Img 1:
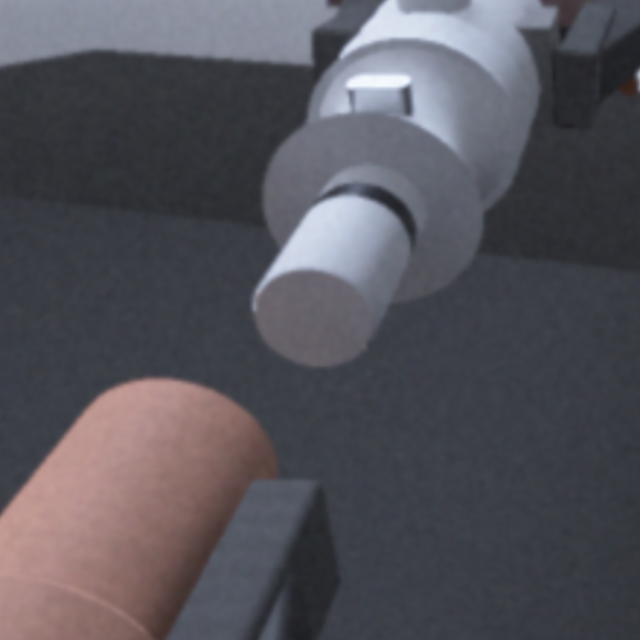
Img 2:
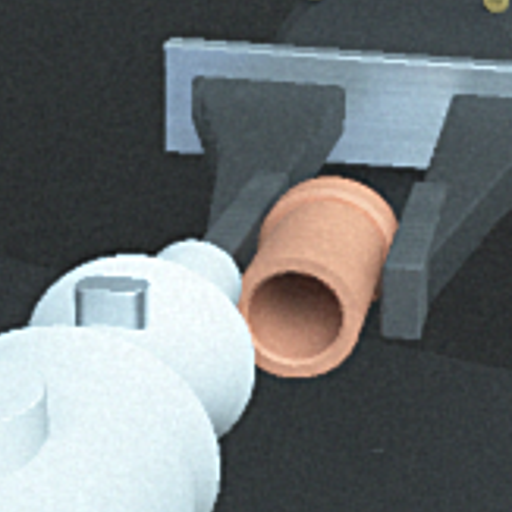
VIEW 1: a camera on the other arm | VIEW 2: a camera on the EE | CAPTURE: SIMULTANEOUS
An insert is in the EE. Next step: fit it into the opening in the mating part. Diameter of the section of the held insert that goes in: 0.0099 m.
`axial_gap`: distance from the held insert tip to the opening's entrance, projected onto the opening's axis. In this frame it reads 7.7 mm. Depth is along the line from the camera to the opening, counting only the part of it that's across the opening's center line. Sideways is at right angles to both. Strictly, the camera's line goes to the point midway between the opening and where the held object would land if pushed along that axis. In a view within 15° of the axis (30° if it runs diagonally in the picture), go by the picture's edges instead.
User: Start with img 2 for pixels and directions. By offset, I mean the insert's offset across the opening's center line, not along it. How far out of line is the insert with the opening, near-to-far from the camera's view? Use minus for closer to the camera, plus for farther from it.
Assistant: -2.4 mm

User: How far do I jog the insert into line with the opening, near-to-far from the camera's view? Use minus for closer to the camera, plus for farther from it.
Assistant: +2.4 mm

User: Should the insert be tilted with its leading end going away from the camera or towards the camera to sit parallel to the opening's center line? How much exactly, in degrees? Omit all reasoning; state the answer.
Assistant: 0°

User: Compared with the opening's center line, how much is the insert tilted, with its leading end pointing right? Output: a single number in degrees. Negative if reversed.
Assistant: -1
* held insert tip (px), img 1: [313, 318]
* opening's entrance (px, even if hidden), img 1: [178, 459]
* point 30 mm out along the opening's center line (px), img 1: [313, 251]
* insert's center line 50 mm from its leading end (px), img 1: [446, 79]
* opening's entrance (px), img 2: [294, 318]
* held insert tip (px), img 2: [196, 282]
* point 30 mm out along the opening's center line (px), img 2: [219, 467]
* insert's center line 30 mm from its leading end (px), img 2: [88, 435]
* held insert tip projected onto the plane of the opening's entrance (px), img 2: [217, 253]
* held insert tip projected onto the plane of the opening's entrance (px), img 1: [277, 380]
